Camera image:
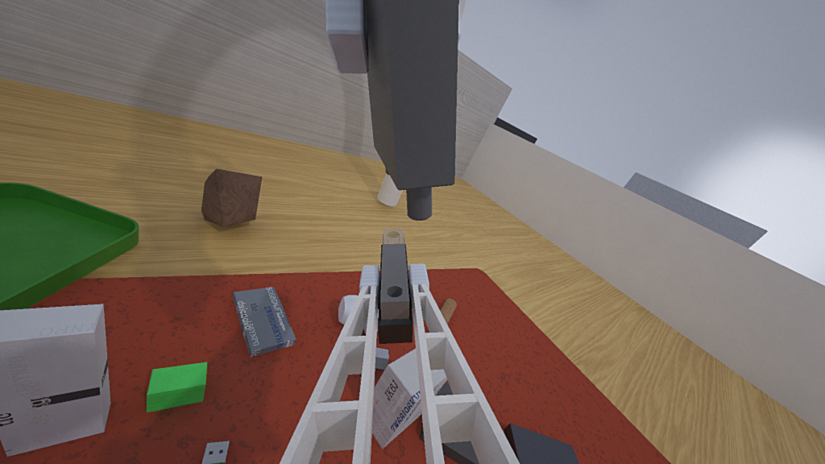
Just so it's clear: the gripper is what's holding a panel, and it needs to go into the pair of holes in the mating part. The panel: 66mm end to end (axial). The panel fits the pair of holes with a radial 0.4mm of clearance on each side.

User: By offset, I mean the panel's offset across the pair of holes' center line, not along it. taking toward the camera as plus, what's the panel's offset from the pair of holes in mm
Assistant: +28.3 mm
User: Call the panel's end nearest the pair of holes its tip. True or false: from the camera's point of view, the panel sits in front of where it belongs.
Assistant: True
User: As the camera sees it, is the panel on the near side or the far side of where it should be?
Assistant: the near side
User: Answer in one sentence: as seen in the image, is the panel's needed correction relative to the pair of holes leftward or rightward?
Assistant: Its needed correction is leftward.
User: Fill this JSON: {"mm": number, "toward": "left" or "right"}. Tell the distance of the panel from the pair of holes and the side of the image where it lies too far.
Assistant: {"mm": 3.8, "toward": "right"}
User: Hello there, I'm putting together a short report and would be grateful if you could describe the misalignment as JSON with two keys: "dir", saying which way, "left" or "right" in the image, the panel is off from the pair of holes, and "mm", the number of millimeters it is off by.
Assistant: {"dir": "right", "mm": 3.8}
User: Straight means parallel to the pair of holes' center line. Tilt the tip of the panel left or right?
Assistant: Left
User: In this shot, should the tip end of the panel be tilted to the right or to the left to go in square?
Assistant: It should be tilted to the left.
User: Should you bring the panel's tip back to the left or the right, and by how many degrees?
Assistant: The left, 3°
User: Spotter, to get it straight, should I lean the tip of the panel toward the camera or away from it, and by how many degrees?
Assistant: Away from the camera, 7°
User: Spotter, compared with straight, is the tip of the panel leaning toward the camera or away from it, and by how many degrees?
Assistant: Toward the camera, 7°
